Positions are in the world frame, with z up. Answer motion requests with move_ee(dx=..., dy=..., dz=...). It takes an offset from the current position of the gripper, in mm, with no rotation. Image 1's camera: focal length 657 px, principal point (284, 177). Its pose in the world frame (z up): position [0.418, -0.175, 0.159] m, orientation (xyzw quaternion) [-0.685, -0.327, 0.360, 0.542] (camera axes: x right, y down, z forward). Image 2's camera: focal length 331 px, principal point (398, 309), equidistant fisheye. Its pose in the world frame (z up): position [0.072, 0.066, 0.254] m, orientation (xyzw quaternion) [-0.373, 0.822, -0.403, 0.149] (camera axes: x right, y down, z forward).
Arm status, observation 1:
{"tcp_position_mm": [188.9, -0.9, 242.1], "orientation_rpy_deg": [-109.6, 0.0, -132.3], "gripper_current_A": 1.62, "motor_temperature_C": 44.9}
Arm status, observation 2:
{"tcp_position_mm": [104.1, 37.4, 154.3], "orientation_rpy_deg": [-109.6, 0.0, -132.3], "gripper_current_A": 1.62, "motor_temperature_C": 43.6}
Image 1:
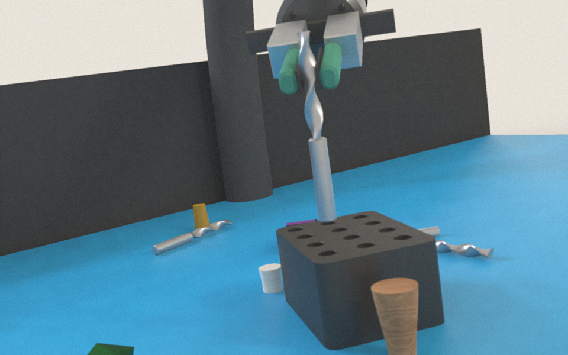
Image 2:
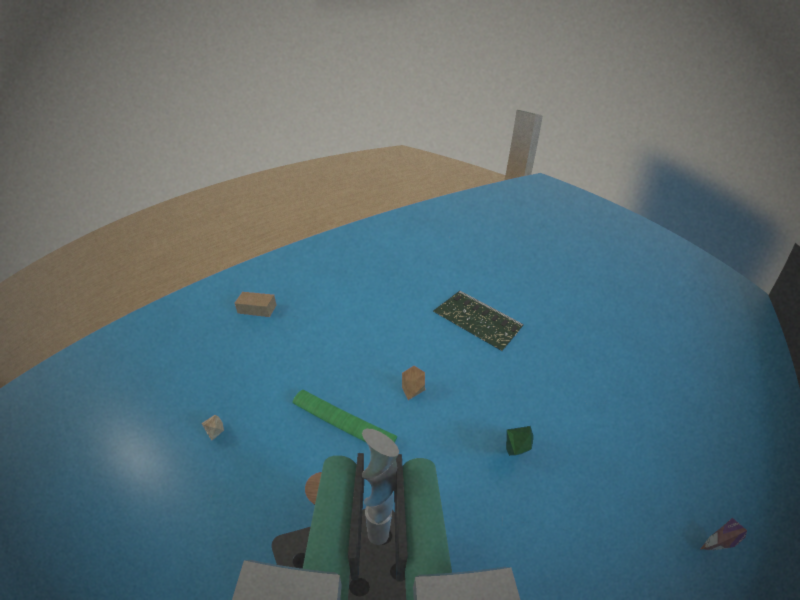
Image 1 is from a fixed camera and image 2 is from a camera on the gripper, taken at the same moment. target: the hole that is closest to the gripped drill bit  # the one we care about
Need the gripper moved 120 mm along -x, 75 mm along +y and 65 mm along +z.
move_ee(dx=-120.0, dy=75.0, dz=65.0)
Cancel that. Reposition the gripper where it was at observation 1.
move_ee(dx=84.8, dy=-38.3, dz=87.8)
